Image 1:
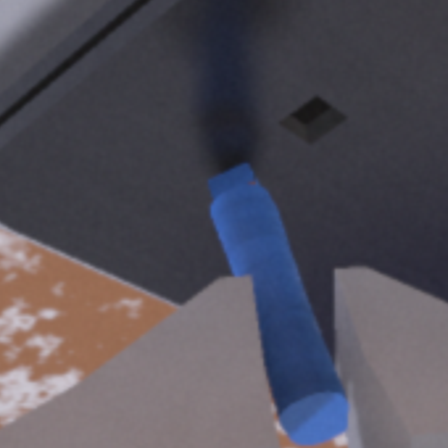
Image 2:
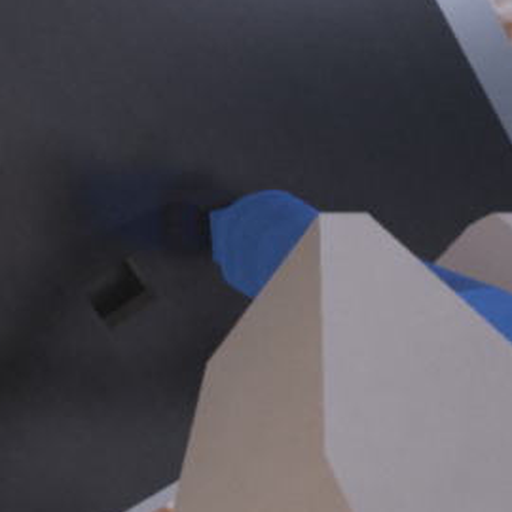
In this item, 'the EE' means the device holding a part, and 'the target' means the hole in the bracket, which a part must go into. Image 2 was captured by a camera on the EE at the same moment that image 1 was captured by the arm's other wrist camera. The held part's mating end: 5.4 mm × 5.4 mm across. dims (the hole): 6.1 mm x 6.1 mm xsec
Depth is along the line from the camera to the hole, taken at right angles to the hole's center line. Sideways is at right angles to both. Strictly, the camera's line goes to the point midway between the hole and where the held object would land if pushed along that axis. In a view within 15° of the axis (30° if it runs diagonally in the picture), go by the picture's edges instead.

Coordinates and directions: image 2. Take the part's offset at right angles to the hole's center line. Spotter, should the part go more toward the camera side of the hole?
Yes
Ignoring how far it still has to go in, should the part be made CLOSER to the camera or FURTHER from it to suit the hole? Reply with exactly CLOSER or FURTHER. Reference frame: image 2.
CLOSER
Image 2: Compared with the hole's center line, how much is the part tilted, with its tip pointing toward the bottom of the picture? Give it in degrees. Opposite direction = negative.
-6
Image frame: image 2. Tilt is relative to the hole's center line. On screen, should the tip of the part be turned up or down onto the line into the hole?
down
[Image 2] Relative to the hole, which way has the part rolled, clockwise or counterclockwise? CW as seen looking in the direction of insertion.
Clockwise
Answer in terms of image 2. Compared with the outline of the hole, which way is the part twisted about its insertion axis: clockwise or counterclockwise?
It's twisted clockwise.
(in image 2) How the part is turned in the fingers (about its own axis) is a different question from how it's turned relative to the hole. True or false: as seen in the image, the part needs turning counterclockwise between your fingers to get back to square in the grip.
False
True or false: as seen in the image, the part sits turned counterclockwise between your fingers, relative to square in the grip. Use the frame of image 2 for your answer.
True
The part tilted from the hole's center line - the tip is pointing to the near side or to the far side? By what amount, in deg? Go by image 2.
Far side, 4°
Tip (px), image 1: (234, 183)
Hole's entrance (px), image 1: (313, 120)
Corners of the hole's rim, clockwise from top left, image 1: (277, 123), (316, 94), (348, 118), (310, 145)
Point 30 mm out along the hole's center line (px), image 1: (365, 331)
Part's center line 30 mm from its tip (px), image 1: (304, 381)
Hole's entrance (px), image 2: (120, 294)
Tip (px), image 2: (239, 228)
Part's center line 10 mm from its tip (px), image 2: (284, 255)
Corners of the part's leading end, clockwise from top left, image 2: (208, 211), (266, 197), (269, 246), (212, 259)
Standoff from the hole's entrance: 2 mm
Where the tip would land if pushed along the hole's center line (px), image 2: (230, 225)
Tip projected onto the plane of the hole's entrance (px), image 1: (232, 172)
